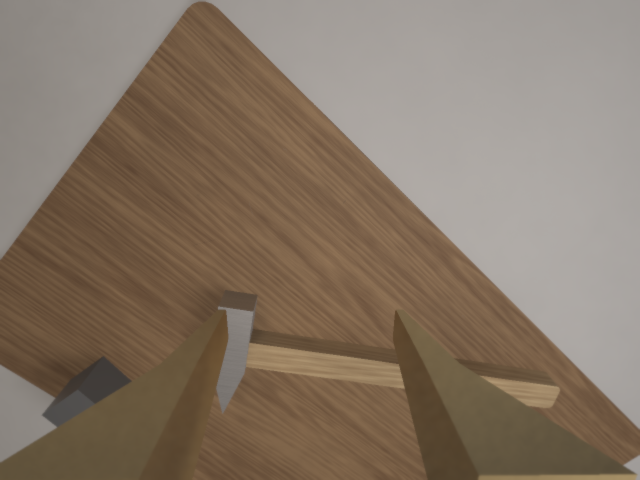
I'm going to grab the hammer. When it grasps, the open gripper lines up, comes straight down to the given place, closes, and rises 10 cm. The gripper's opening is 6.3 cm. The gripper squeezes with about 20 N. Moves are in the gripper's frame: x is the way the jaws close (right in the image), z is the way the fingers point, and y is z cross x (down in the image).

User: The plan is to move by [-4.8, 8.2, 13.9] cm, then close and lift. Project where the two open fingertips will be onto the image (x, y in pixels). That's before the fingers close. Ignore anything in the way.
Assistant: [207, 316] and [289, 316]

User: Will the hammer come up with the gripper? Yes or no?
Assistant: Yes

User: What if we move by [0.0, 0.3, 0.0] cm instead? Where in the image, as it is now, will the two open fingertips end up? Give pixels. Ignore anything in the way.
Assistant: [228, 330] and [393, 330]

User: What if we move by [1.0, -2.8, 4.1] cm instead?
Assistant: [262, 219] and [402, 220]

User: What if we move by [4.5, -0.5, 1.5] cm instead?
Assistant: [345, 293] and [497, 293]

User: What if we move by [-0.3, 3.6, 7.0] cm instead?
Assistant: [250, 310] and [361, 310]

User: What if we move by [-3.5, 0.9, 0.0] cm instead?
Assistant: [138, 343] and [303, 342]

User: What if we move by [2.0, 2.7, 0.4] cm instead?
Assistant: [282, 375] and [435, 375]

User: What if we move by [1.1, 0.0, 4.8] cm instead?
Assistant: [270, 269] and [398, 269]
